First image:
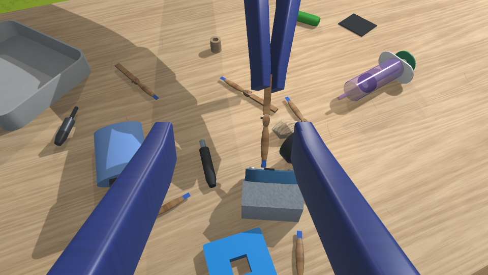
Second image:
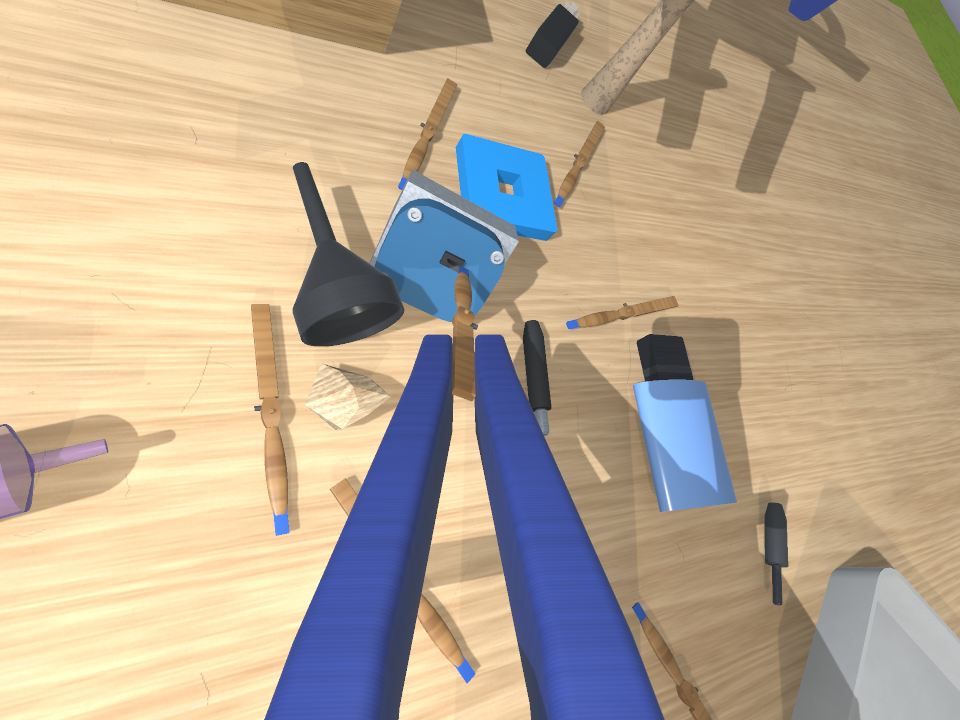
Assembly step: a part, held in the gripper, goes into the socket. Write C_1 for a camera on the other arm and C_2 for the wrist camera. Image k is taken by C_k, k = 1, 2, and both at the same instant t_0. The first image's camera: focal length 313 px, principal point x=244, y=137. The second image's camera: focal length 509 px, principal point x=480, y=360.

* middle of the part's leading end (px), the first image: x=263, y=167
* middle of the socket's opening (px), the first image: x=269, y=168
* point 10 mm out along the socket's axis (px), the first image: x=270, y=156
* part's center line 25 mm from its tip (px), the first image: x=265, y=137
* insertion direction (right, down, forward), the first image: [-0.06, 1.00, -0.07]
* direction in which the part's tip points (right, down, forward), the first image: [-0.06, 1.00, -0.07]
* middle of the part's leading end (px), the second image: x=463, y=268
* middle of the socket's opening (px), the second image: x=452, y=262
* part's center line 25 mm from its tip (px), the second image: x=463, y=298
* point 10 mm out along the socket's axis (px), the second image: x=451, y=273
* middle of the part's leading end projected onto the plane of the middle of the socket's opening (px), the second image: x=463, y=268
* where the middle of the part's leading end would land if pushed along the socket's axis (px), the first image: x=263, y=167
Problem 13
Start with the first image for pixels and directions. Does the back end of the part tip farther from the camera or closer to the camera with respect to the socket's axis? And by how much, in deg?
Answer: 0°
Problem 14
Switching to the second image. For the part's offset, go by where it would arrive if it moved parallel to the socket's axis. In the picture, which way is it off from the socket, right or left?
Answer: right
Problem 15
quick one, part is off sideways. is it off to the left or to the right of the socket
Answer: to the right
